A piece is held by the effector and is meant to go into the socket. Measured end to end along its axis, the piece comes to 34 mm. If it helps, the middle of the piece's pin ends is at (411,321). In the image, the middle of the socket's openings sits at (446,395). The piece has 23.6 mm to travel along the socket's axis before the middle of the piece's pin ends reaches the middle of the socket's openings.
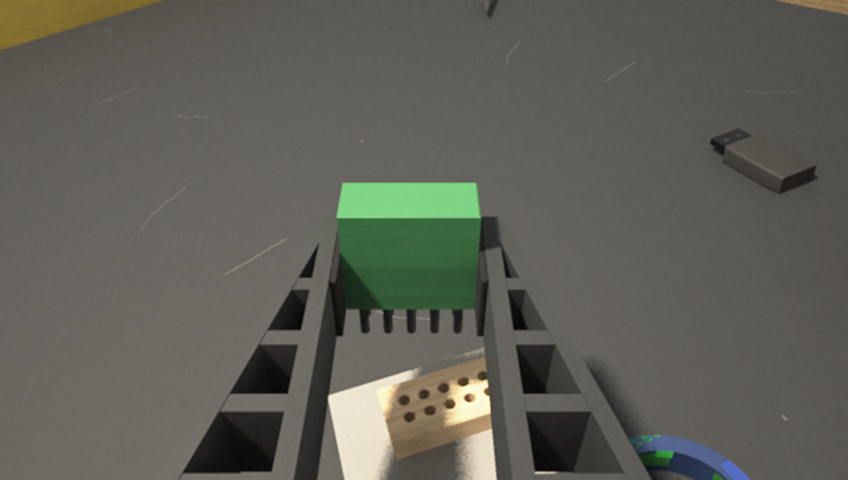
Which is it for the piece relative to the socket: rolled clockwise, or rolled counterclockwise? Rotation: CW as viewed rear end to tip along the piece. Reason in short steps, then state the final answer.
Across its tip, its midline runs from (362,321) to (461,321)
Matched to the socket, that would run from (362,332) to (458,311)
So it's rolled about 16° clockwise
So: clockwise

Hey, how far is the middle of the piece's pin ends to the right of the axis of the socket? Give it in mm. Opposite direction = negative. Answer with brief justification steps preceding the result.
Tip at (411,321), socket at (446,395)
Gap along the axis ≈ 23.6 mm
Pushed straight in, it lands at (424,387)
Its miss has a component of 20.8 px left
Scale that way ≈ 4.08 px/mm
Offset = 20.8 / 4.08 = 5.1 mm
So: -5.1

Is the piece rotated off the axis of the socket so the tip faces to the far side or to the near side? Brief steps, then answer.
Tip at (411,321)
30 mm back along its center line: (409,215)
If it were straight, that would be at (391,214)
The difference has a component of 2.8 px to the near side
At about 3.03 px/mm, that's 2.8 / 3.03 = 0.9 mm
Its rear end leans asin(0.9 / 30) = 2° that way, so its tip points to the far side
So: far side

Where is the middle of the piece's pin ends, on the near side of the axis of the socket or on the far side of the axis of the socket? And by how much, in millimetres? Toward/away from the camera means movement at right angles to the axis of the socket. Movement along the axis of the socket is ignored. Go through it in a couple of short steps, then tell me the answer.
Tip at (411,321), socket at (446,395)
Gap along the axis ≈ 23.6 mm
Pushed straight in, it lands at (424,387)
Its miss has a component of 11.4 px to the far side
Scale that way ≈ 3.31 px/mm
Offset = 11.4 / 3.31 = 3.4 mm
So: far side, 3.4 mm

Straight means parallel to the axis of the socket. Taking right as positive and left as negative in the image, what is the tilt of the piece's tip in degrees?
-7°
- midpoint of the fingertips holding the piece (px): (411,244)
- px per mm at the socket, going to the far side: 3.4
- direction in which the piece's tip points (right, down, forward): [0.00, 0.77, 0.64]
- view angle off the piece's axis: 43°
